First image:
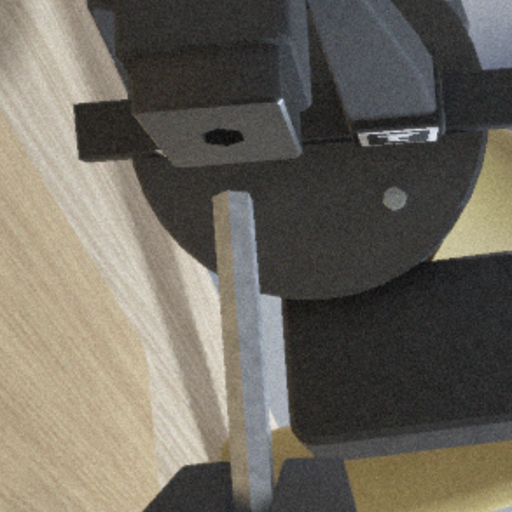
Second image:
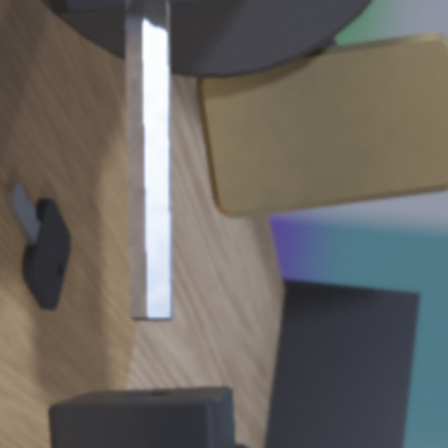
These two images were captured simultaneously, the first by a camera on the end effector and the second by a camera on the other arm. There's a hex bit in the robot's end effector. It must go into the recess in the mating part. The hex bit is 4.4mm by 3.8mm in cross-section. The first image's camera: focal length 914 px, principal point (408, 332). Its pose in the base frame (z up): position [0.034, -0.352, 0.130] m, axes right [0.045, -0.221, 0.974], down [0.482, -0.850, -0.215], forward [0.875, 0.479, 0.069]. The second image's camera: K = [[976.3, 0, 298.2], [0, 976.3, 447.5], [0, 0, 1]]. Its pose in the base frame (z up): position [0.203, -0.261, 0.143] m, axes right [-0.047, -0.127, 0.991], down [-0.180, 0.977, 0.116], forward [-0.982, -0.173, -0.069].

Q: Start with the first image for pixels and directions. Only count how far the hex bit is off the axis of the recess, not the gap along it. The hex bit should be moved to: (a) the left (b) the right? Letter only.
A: a
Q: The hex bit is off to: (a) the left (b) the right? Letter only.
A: b
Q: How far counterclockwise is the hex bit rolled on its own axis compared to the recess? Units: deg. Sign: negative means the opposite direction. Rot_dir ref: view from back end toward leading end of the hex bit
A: 1
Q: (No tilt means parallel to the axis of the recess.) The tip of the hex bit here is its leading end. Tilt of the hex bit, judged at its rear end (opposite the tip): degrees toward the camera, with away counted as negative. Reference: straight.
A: 3°
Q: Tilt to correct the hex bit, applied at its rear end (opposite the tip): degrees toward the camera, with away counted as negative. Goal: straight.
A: -3°
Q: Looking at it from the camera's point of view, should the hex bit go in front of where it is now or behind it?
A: behind
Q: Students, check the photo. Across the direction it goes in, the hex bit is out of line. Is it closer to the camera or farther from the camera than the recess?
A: Closer
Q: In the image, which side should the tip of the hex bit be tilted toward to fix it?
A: Right
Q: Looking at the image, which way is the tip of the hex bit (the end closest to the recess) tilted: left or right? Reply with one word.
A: left
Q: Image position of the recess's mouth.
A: (223, 137)
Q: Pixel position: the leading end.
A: (232, 196)
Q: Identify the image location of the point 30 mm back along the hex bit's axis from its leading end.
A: (253, 473)
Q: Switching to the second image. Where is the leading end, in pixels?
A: (152, 320)
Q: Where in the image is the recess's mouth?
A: (146, 394)
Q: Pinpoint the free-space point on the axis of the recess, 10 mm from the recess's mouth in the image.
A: (139, 291)
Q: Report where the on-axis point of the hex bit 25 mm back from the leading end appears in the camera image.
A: (148, 56)
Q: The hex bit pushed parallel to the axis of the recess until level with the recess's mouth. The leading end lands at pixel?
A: (156, 393)
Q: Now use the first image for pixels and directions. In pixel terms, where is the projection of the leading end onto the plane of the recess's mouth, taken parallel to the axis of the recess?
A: (229, 134)
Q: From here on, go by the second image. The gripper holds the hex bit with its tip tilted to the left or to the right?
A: The tip is tilted to the left.
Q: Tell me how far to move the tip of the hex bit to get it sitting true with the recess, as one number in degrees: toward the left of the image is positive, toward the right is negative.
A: -3°
